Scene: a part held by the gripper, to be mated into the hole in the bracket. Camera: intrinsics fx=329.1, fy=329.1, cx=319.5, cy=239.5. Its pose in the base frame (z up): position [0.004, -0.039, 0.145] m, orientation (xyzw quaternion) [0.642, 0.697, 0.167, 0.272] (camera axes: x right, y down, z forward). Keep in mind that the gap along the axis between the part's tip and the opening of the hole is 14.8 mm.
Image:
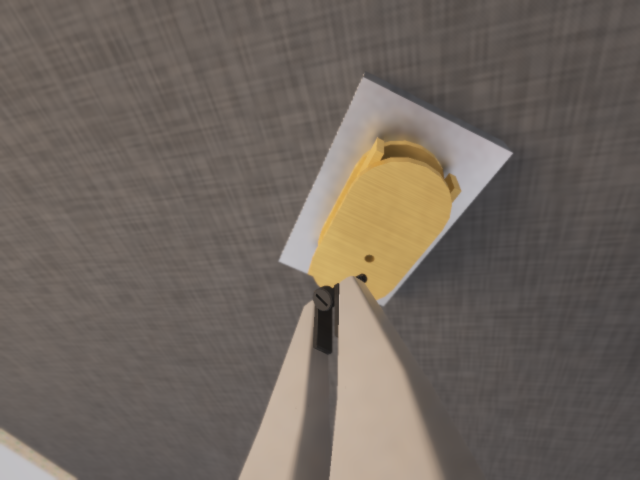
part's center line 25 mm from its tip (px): [327, 297]

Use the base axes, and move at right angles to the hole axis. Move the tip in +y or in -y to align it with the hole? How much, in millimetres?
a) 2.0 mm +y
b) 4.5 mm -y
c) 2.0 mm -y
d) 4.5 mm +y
a
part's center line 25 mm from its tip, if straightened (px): [358, 330]

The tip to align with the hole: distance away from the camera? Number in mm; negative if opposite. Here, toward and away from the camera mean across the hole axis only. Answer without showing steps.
2.0

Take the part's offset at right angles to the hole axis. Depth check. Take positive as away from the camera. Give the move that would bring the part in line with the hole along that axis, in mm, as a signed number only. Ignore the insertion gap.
+2.0
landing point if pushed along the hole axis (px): [365, 254]

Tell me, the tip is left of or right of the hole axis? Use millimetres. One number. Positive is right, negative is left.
-1.9

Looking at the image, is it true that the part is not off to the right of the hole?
Yes
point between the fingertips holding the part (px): [333, 293]

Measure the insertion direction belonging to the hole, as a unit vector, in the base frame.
[0.00, 0.00, -1.00]
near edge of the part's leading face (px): [364, 273]

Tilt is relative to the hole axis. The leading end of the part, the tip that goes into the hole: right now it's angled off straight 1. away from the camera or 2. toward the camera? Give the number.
1

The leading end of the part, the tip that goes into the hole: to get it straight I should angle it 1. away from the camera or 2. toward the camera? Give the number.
2
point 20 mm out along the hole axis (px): [367, 292]

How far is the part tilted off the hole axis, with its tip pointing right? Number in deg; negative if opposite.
26

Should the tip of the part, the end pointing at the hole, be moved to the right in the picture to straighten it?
No
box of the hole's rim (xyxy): [364, 254, 374, 262]
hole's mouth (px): [369, 258]
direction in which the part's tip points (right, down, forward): [0.57, -0.15, 0.80]

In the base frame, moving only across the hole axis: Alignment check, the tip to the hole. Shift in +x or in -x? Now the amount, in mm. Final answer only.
+x, 1.9 mm
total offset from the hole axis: 2.7 mm
